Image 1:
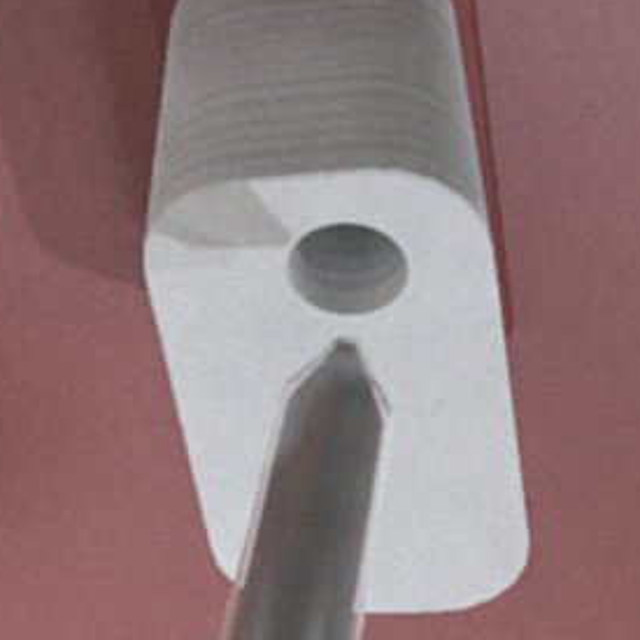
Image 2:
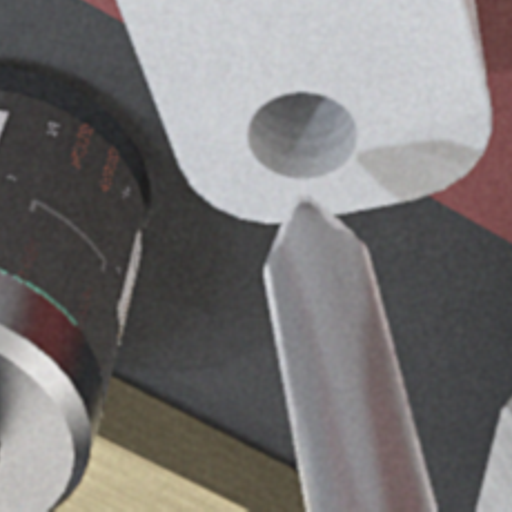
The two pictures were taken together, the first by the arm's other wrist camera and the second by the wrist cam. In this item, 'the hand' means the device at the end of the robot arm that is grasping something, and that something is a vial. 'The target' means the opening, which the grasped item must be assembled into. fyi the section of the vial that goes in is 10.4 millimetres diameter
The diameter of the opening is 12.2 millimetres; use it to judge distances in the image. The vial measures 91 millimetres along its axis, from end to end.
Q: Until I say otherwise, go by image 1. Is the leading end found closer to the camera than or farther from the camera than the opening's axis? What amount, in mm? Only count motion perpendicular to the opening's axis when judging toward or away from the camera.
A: 0 mm

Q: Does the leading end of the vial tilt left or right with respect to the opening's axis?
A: right

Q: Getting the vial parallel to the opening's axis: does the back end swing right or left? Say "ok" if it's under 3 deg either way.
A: right

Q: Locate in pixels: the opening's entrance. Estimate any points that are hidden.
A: (347, 269)

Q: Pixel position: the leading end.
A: (348, 345)

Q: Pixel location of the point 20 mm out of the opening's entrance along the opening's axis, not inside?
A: (353, 410)

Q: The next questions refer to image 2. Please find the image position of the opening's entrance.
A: (302, 136)

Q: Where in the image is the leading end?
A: (303, 204)

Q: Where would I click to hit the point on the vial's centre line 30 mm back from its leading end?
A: (354, 434)

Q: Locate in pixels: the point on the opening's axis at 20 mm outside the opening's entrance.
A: (300, 266)

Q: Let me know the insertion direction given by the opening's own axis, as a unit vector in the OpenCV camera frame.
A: [0.00, -0.48, 0.88]

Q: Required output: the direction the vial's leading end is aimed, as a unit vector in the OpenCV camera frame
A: [-0.15, -0.47, 0.87]

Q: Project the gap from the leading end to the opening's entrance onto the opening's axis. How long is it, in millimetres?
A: 11 mm

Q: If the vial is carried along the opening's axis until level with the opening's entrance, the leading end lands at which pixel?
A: (303, 135)

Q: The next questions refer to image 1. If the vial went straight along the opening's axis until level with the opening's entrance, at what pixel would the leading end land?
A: (345, 270)
